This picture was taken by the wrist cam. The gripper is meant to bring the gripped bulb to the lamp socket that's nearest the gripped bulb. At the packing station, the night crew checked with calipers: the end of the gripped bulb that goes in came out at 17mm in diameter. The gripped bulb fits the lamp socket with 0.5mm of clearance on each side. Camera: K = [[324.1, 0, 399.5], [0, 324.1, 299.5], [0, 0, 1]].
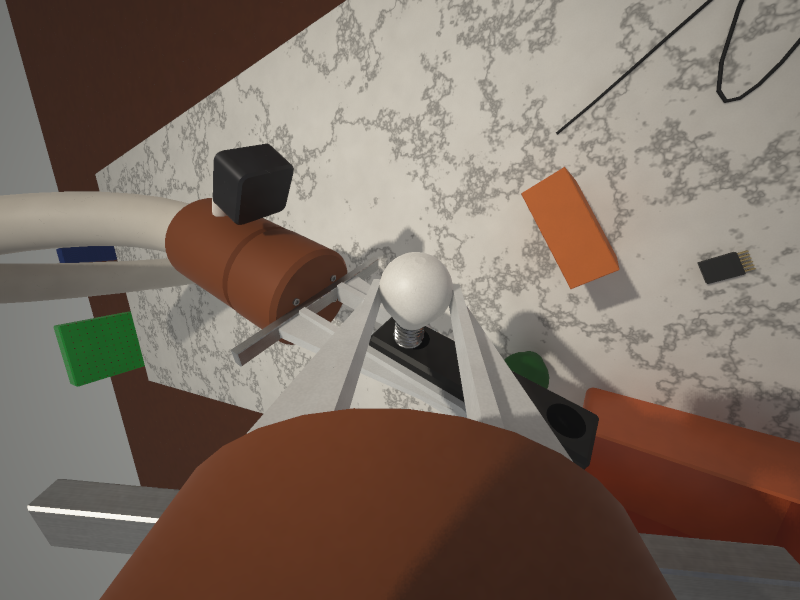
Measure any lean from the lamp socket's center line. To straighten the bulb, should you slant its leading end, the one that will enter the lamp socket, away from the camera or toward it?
toward
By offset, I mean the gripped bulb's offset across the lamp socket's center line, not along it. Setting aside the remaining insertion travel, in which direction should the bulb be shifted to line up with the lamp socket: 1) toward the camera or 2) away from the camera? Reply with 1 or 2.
2
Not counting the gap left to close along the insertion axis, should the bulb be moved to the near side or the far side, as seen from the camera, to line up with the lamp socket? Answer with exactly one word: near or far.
far
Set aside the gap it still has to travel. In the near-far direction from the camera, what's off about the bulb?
It's too near the camera.
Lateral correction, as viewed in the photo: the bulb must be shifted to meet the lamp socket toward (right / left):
Right
